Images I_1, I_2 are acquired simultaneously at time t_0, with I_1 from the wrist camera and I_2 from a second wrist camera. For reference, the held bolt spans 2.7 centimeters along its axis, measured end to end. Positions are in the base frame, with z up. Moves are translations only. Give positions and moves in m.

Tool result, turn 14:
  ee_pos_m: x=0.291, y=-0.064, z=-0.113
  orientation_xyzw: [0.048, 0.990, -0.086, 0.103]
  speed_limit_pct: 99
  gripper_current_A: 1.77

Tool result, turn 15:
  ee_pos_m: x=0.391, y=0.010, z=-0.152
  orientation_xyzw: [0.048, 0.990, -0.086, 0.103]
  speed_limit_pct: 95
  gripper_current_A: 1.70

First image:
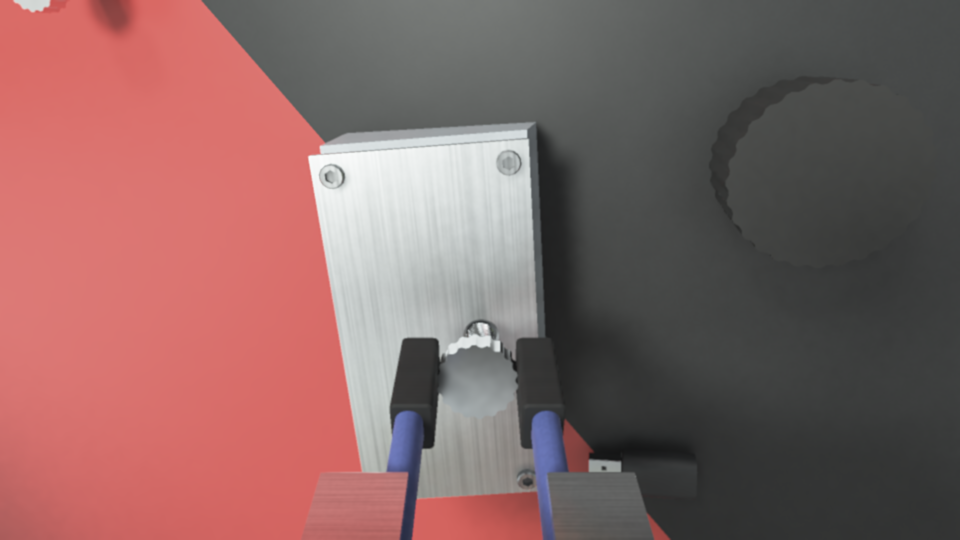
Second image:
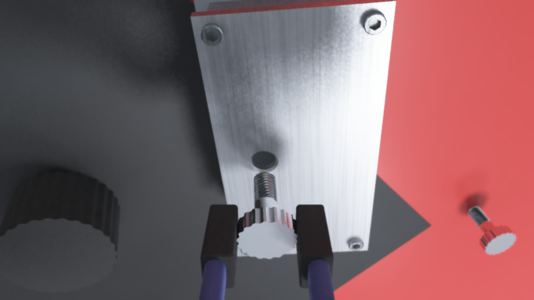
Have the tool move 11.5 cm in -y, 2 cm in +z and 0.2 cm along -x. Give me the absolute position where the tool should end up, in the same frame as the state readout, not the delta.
x=0.389, y=-0.105, z=-0.132
